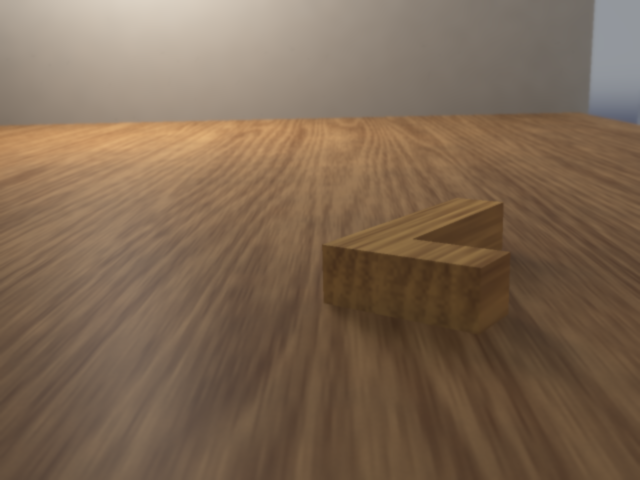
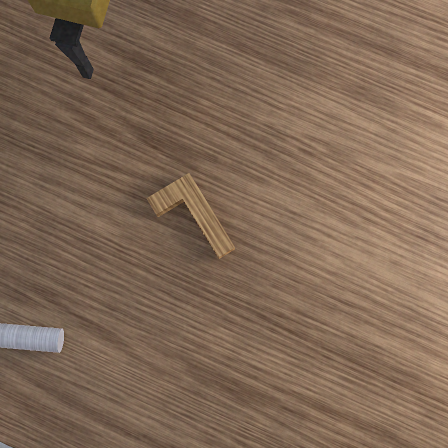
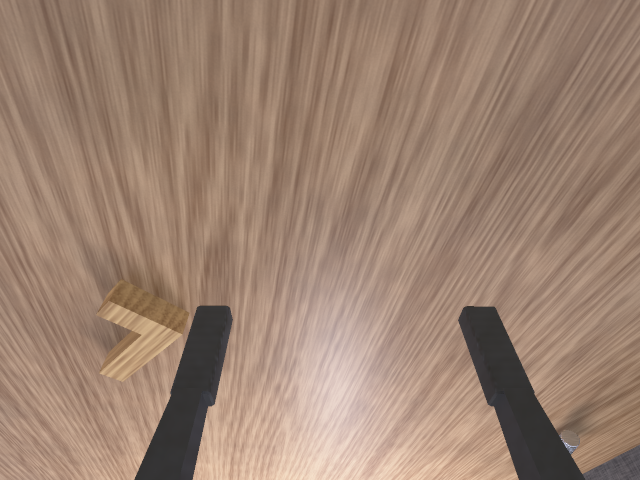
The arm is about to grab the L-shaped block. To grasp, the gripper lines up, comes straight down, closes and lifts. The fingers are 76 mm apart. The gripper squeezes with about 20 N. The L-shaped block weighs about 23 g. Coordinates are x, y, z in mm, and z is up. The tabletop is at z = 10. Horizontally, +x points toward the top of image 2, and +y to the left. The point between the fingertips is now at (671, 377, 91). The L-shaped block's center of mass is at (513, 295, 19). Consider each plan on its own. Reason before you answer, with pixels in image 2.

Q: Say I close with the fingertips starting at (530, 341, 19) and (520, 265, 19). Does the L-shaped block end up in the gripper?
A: Open fingertips: (148, 194) and (224, 204)
Their height above the table: 9 mm
Way in: clear.
The fingers overlap it by 9 mm from their tips.
They meet a corner or a slope.
That's too steep for friction to hold.
Answer: No.

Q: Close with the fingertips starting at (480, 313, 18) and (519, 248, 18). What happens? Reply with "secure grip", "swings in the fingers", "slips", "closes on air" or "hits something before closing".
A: Open fingertips: (175, 245) and (241, 205)
Their height above the table: 8 mm
Way in: clear.
The fingers overlap it by 10 mm from their tips.
Width at the pads: 18 mm
Once gripped, the pads press on it head-on.
Weight: about 23 g
Center of mass: (194, 211), 20 mm horizontally from the middle of where it's gripped
The pads can hold that.
Answer: secure grip

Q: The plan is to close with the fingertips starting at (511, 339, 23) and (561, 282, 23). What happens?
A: Open fingertips: (149, 213) and (207, 163)
Their height above the table: 13 mm
Way in: clear.
The fingers overlap it by 5 mm from their tips.
Width at the pads: 50 mm
Once gripped, the pads press on it about 5° from head-on.
Weight: about 23 g
Center of mass: (194, 211), 27 mm horizontally from the middle of where it's gripped
The pads can hold that.
Answer: It's held firmly, and lifts cleanly.

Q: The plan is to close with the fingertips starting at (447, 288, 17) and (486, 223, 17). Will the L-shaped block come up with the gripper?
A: Open fingertips: (201, 279) and (267, 238)
Their height above the table: 7 mm
Way in: clear.
Between the pads: nothing. They close 6 mm to the side of it.
Answer: No

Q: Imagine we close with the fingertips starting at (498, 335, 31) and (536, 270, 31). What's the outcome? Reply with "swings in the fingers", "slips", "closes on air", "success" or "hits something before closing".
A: Open fingertips: (151, 225) and (219, 186)
Their height above the table: 21 mm
Way in: clear.
Between the pads: nothing. They close 4 mm short of it.
Answer: closes on air
